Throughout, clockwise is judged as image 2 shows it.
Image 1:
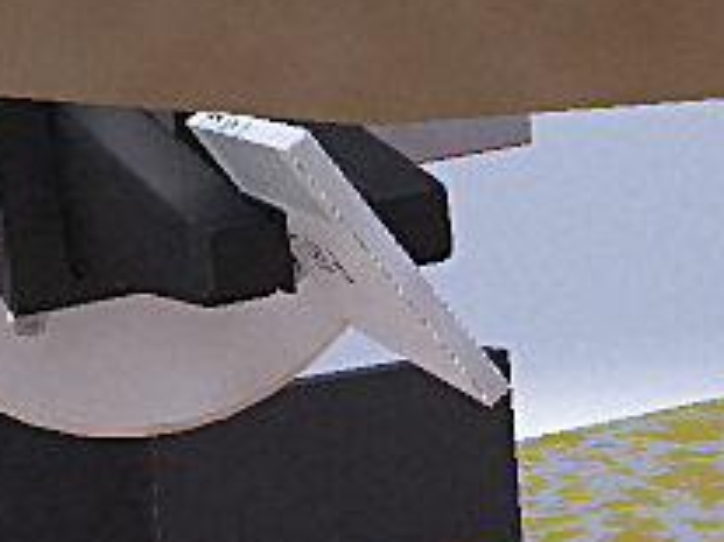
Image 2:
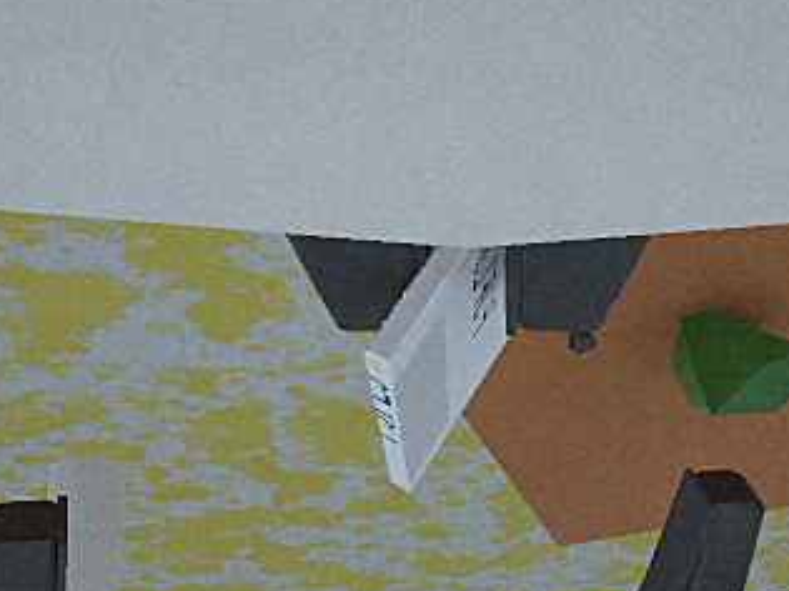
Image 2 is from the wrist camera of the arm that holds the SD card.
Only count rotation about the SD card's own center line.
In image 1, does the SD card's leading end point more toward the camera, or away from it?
toward
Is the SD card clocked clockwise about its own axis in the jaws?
yes
